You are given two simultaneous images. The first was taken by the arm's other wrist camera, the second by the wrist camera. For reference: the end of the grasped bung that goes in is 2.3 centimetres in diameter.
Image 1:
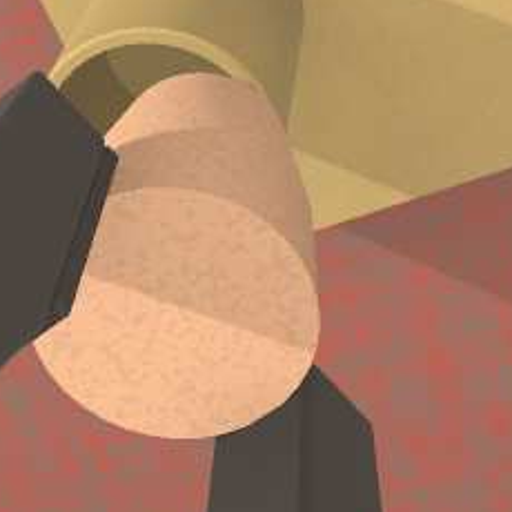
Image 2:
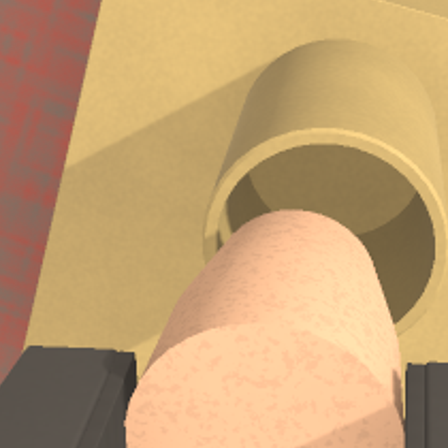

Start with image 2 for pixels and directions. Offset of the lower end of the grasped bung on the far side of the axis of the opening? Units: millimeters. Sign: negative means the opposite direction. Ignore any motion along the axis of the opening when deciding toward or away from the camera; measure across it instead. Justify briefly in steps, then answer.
Image 2: leading end at (295, 283), opening at (324, 247)
Image 1: leading end at (202, 150), opening at (154, 146)
Let g be the gap along the axis, d the offset away from image 2's camera, and s the offset to the right in image 2
s ≈ -2.6 mm
In image 2 it looks 4.3 mm out along the axis: 0.41 g + 0.91 d + 0.02 s = 4.3
In image 1 it looks -1.4 mm out along the axis: 0.49 g - 0.68 d - 0.54 s = -1.4
Solving: g = 0.6 mm, d = 4.5 mm
=> 4.5
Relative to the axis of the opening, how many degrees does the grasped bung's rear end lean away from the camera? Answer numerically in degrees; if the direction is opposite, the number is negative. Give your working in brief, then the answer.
If it were straight, the grasped bung would be seen about 26° from end-on
It's seen about 28° from end-on
Its rear end leans 28 - 26 = 2° farther from the camera, so its leading end points closer to the camera
=> 2
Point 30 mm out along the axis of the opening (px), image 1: (94, 312)
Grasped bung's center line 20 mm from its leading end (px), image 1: (183, 252)
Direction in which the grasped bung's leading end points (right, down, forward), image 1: [0.10, -0.35, 0.93]
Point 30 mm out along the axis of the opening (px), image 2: (308, 390)
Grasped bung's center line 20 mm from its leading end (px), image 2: (275, 384)
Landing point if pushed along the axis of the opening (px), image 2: (295, 281)
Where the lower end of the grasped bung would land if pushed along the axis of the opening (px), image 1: (203, 147)
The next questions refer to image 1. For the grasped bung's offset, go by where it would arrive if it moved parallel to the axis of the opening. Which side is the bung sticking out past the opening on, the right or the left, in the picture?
right
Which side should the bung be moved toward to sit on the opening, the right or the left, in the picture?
left
